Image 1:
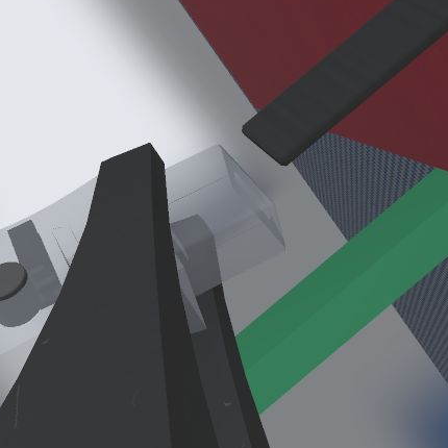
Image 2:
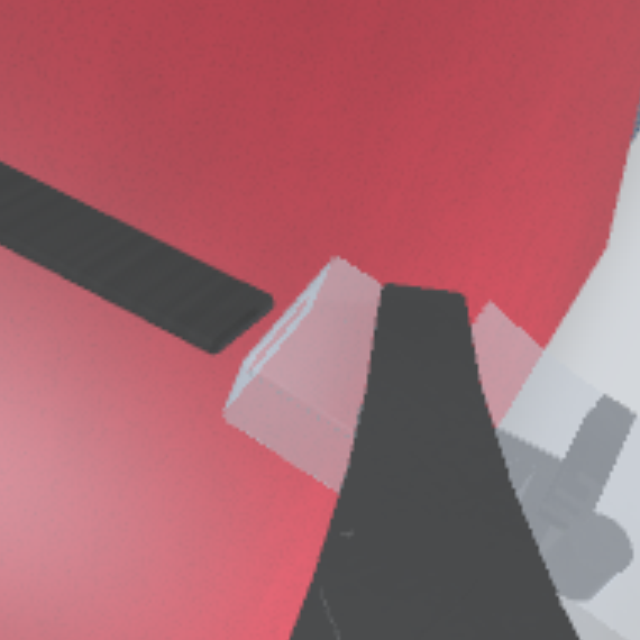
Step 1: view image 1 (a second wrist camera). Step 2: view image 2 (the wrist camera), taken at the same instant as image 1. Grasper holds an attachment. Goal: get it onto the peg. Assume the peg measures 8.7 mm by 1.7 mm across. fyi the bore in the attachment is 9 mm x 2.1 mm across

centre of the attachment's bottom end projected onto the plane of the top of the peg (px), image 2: (234, 310)
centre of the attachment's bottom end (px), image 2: (279, 333)
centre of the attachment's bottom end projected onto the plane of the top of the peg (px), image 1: (279, 171)
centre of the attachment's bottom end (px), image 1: (251, 194)
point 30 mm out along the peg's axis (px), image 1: (56, 318)
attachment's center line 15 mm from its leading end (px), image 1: (133, 253)
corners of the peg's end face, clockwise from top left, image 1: (241, 130), (279, 161), (281, 166), (243, 134)
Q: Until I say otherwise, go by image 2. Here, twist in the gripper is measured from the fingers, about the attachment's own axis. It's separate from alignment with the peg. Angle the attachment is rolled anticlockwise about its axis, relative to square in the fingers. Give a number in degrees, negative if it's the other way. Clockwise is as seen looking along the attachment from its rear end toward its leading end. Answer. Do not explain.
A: 0
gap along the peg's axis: 4.1 mm
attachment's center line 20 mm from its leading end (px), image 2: (502, 477)
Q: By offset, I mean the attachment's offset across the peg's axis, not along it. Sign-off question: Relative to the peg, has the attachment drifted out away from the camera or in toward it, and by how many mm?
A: In toward the camera, 3.4 mm
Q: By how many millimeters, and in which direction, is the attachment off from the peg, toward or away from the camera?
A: 3.4 mm toward the camera
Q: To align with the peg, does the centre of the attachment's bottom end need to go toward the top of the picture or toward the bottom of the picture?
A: down
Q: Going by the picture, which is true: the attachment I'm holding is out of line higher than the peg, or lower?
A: higher
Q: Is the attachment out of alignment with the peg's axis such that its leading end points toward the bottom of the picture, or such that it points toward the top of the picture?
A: up
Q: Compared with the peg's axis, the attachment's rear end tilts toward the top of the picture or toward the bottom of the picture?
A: down
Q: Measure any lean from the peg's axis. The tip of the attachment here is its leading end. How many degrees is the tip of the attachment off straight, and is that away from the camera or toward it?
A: 13°, toward the camera
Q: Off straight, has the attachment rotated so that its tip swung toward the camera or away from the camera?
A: Toward the camera
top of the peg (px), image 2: (247, 326)
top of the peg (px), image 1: (261, 147)
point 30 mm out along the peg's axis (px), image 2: (588, 499)
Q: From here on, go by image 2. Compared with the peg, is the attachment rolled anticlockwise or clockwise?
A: anticlockwise
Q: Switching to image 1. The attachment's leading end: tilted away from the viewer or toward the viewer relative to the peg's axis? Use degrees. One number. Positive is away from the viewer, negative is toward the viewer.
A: 6
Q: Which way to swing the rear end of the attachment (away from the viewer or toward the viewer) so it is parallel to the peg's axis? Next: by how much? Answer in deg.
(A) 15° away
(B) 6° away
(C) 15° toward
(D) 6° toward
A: B
